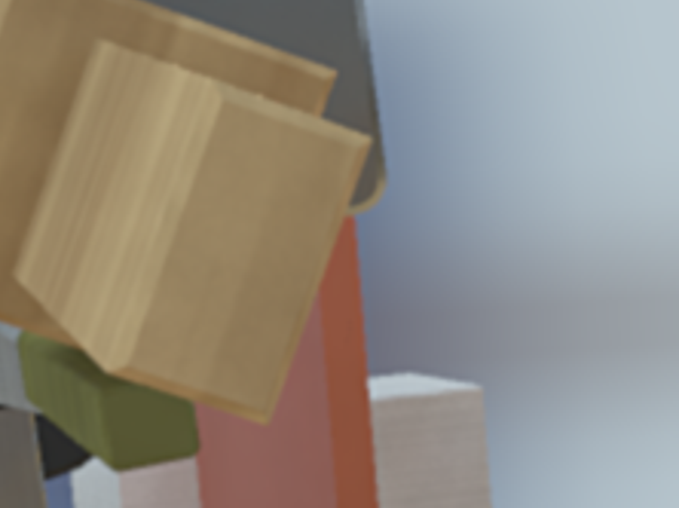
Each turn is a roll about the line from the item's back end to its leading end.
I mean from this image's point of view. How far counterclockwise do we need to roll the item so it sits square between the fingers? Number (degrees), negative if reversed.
28

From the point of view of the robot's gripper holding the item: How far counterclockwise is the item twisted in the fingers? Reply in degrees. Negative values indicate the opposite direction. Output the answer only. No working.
28
